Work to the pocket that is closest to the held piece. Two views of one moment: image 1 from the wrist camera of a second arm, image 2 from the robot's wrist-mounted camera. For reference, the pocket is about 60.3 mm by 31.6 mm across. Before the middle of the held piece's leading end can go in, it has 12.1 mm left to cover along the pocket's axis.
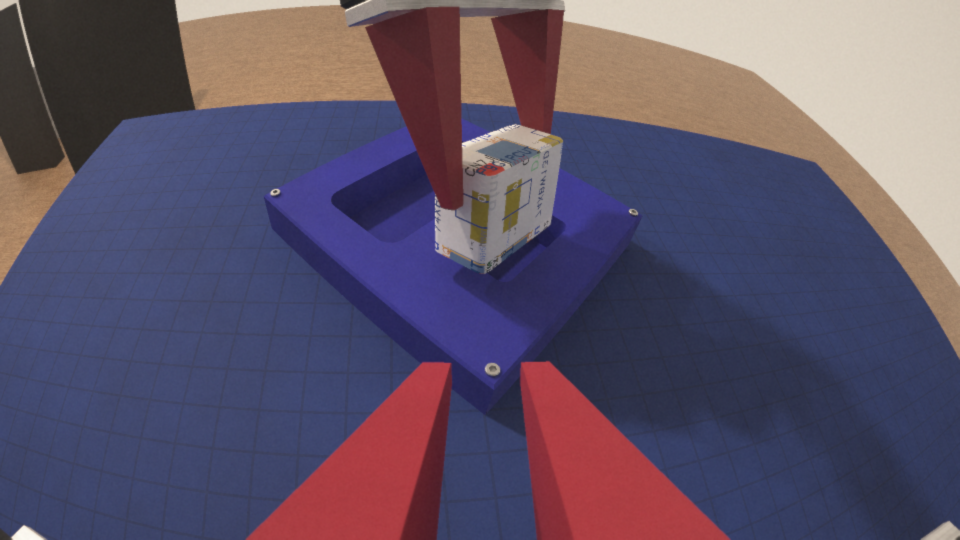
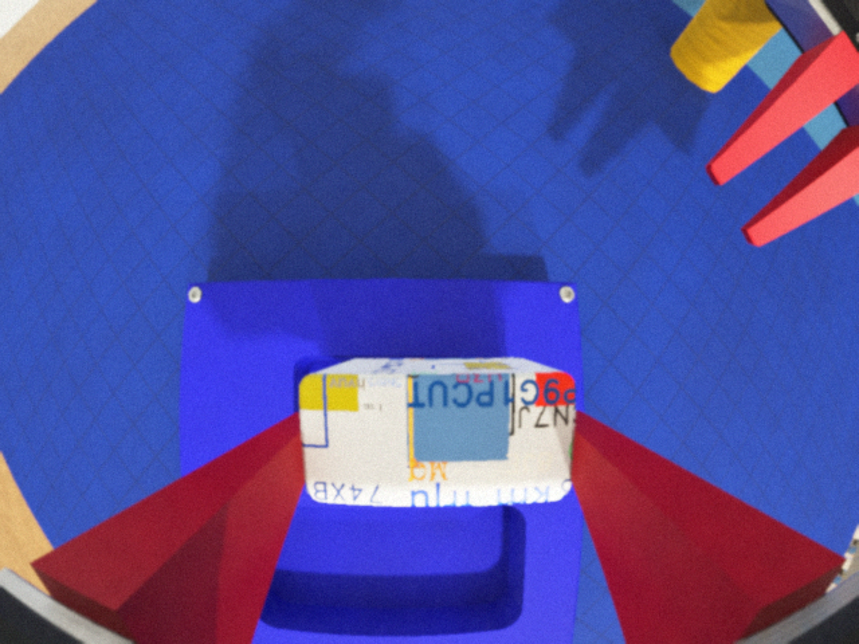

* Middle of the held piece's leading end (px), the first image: x=496, y=236
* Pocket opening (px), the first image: x=515, y=236
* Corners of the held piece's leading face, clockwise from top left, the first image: x=434, y=250, x=507, y=205, x=550, y=224, x=482, y=275
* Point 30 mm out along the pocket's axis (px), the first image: x=527, y=189
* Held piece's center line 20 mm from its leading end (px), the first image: x=499, y=198
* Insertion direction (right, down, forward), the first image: [-0.13, 0.67, 0.73]
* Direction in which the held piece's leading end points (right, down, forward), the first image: [-0.05, 0.79, 0.61]
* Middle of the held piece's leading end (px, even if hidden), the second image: x=437, y=403
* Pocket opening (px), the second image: x=379, y=401
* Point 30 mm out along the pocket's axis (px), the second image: x=372, y=402
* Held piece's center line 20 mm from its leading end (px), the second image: x=437, y=417
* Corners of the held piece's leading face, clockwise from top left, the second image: x=349, y=361, x=525, y=360, x=524, y=441, x=351, y=442
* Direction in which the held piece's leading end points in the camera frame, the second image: [0.01, 0.01, 1.00]
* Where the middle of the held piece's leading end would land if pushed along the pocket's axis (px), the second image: x=434, y=403
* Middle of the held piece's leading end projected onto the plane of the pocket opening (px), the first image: x=492, y=254

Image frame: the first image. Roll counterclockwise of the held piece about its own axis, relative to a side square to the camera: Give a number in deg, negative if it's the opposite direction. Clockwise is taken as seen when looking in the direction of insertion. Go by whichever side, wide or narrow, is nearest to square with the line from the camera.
-33

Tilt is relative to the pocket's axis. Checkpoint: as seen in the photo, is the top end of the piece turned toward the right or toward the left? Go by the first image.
left

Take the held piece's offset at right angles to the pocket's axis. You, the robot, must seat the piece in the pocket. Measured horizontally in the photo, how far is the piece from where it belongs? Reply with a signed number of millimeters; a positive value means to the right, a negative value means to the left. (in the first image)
-9.1 mm

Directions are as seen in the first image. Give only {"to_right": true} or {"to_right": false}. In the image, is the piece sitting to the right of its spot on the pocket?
{"to_right": false}

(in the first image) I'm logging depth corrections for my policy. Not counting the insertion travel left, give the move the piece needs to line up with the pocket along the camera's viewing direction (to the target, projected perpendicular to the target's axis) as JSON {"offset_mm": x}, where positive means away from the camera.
{"offset_mm": 16.5}

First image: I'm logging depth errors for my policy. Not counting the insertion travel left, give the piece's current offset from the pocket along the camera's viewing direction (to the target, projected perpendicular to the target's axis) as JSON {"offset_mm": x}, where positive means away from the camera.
{"offset_mm": -16.5}

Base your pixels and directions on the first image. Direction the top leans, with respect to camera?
Away from the camera.

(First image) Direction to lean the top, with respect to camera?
Toward the camera.
